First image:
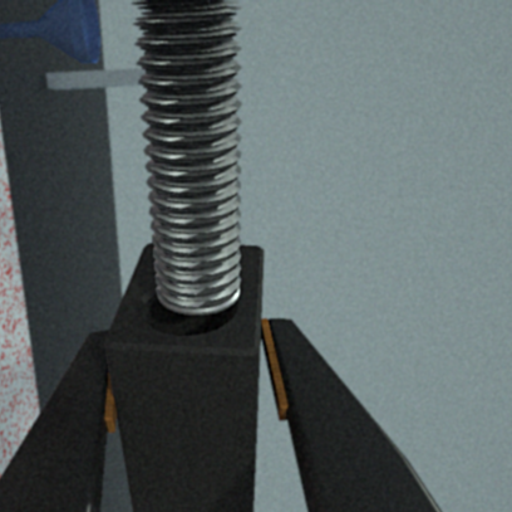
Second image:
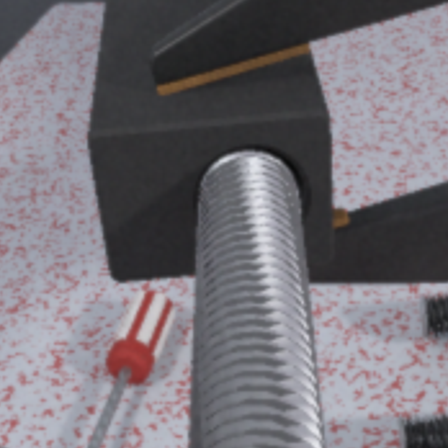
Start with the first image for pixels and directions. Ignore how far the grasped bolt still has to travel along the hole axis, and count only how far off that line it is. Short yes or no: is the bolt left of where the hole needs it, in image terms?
No
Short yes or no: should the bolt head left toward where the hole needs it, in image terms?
Yes
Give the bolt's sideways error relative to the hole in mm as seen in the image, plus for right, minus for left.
+2.7 mm
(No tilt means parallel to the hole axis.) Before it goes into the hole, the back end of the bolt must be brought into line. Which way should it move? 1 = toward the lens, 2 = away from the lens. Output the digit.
1
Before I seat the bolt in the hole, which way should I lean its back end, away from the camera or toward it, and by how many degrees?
Toward the camera, by 3 degrees.
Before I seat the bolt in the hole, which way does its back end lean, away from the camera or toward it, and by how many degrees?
Away from the camera, by 3 degrees.
